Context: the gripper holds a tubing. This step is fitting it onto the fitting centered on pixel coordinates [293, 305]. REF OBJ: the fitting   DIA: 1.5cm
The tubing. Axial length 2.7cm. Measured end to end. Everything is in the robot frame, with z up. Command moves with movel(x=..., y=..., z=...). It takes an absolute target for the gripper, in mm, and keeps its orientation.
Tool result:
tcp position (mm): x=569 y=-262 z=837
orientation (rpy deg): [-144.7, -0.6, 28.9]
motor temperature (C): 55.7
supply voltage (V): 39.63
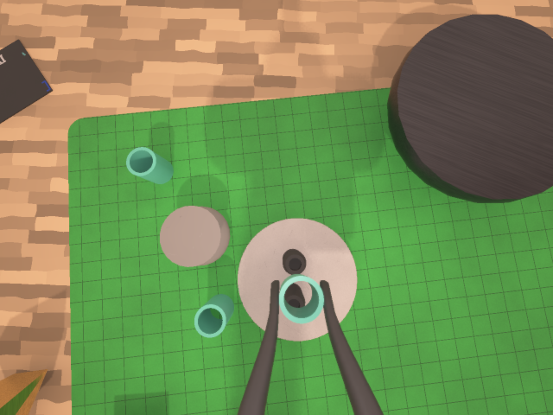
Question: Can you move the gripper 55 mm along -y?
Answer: movel(x=569, y=-317, z=837)
